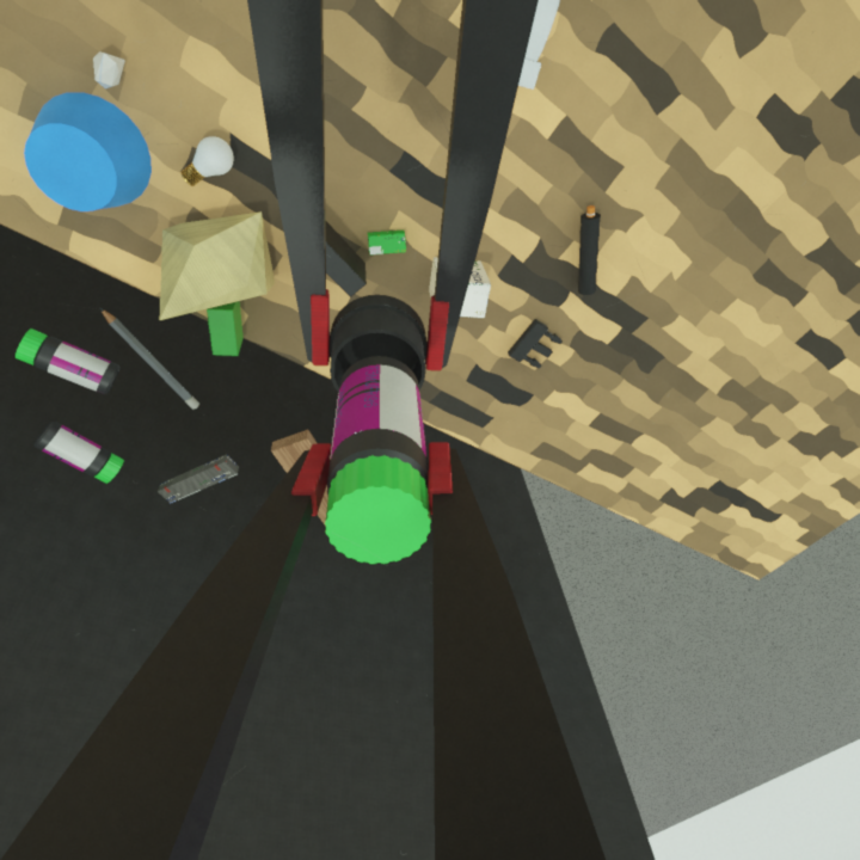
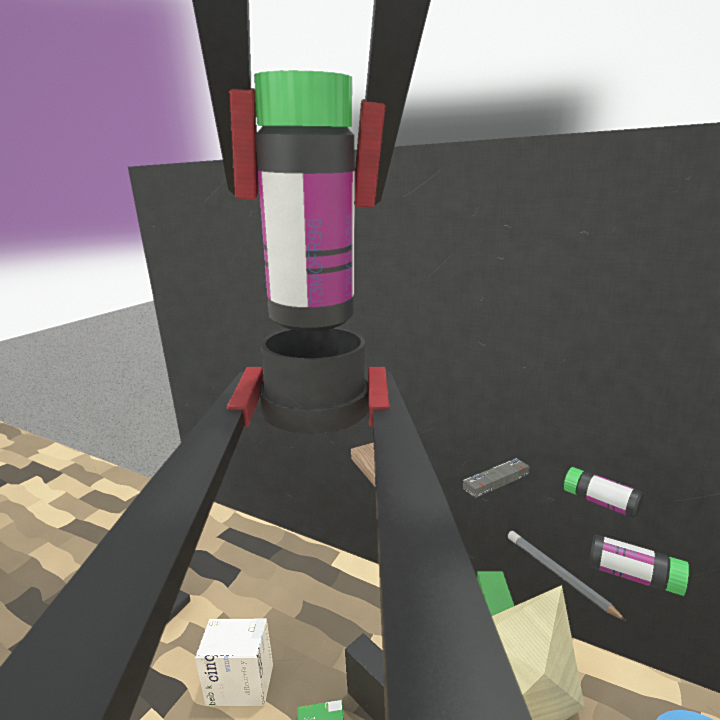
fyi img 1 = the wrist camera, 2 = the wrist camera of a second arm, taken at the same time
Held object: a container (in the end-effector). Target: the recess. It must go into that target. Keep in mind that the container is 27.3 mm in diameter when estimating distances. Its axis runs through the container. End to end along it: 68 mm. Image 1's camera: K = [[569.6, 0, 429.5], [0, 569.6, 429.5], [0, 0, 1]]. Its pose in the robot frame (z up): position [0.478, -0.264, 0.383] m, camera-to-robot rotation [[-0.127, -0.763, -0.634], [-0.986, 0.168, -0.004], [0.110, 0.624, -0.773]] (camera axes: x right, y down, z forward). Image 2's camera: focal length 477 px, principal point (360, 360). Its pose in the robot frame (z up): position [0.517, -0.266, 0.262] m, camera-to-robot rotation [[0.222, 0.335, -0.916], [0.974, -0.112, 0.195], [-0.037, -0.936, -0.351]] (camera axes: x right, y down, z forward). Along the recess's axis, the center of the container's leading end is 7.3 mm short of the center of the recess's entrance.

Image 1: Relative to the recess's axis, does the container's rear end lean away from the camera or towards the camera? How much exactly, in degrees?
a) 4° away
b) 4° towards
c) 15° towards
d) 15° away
b
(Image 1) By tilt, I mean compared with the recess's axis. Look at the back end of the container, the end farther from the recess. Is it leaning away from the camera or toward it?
Toward it
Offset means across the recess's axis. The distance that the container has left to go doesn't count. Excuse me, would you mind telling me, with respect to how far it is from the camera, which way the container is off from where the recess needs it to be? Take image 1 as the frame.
Too far from the camera
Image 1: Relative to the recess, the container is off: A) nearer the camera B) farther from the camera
B
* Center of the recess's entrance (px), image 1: (378, 372)
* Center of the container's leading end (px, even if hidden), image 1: (379, 389)
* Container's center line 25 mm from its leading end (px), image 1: (379, 429)
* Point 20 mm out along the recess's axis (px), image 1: (377, 405)
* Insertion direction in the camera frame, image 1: [-0.07, -0.62, 0.78]
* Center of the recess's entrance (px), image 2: (313, 341)
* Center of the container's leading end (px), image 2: (311, 318)
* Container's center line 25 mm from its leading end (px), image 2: (309, 240)
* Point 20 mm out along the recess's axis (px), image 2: (311, 280)
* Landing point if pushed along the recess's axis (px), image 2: (312, 339)
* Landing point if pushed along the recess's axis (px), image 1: (379, 377)
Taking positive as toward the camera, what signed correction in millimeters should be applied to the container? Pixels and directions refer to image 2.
+2 mm
